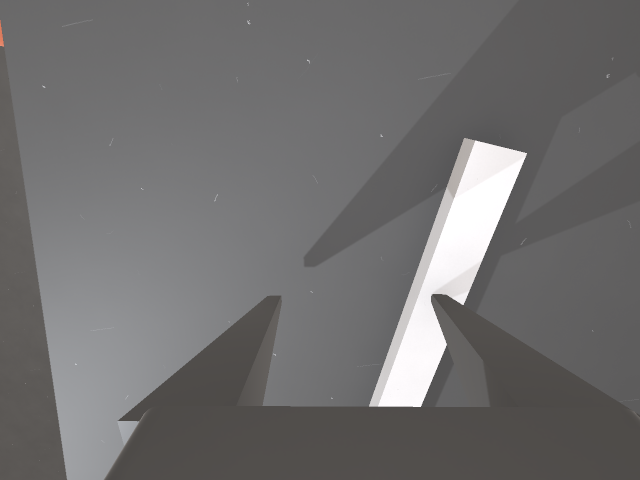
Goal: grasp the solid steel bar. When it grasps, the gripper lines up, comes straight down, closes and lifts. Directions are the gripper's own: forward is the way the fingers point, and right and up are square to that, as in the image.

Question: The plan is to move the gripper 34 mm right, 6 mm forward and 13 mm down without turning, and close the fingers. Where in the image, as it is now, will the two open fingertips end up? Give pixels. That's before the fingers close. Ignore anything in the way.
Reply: (349, 315) and (493, 315)

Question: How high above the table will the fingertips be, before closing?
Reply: 9 mm

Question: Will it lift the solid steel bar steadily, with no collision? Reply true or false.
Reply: true

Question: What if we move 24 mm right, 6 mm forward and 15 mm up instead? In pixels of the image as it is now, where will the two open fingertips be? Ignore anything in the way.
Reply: (328, 265) and (479, 263)

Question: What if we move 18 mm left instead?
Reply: (245, 299) and (393, 297)

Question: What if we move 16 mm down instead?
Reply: (283, 326) and (428, 326)

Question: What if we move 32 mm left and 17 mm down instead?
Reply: (221, 329) and (364, 328)
